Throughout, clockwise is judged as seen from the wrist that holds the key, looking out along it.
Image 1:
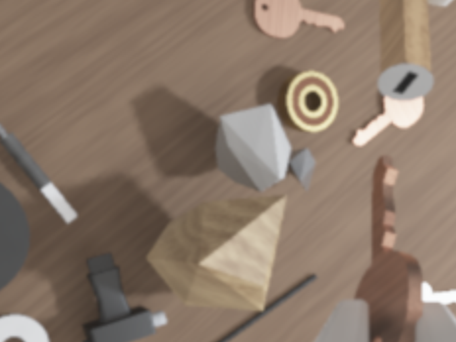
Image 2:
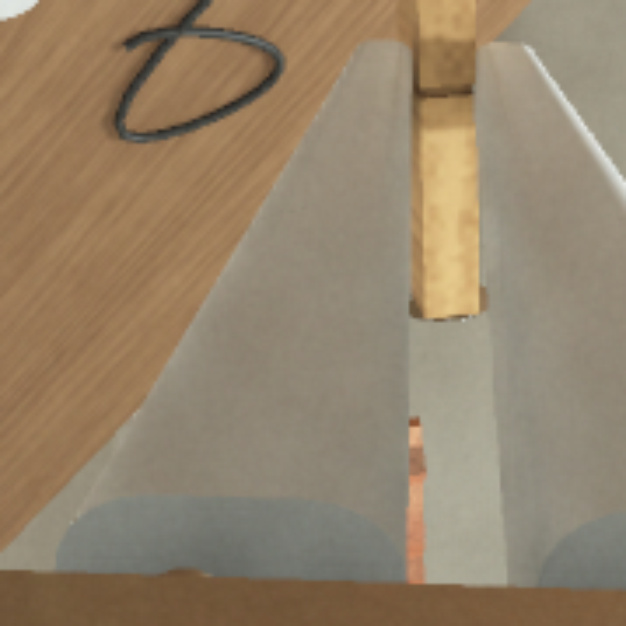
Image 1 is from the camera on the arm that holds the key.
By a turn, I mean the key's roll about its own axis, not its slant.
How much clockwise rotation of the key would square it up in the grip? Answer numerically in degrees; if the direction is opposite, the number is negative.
-28
